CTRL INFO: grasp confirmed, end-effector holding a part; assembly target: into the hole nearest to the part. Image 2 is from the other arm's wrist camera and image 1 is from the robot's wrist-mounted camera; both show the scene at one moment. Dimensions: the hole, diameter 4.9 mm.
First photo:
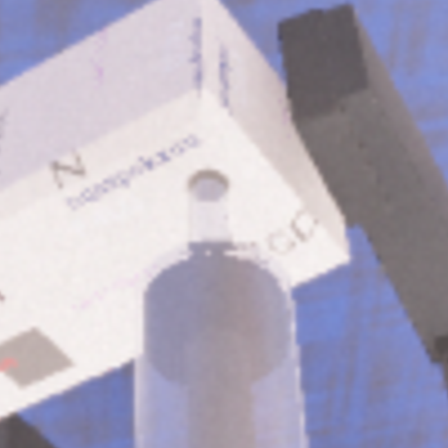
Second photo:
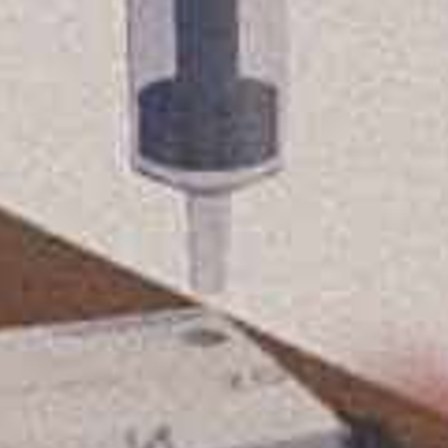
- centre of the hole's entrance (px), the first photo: [208, 185]
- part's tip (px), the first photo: [207, 191]
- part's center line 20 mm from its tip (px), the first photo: [216, 341]
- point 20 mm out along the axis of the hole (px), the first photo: [213, 320]
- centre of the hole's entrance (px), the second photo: [203, 337]
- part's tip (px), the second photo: [208, 288]
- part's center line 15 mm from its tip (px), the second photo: [208, 148]
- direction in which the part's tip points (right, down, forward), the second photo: [0.06, 0.97, 0.25]
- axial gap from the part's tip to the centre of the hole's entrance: 4.3 mm
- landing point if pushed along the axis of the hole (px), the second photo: [208, 327]
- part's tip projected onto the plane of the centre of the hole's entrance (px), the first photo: [206, 164]

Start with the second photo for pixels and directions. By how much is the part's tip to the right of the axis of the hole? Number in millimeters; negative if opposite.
+0.5

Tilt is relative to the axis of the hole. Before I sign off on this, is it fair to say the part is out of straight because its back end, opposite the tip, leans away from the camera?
No

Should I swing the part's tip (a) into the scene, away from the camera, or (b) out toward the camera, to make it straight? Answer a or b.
b

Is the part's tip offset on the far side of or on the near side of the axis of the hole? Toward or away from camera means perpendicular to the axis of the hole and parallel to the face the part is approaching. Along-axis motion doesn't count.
far side

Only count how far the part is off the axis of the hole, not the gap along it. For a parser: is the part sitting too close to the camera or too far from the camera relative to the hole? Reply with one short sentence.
It is too far from the camera.
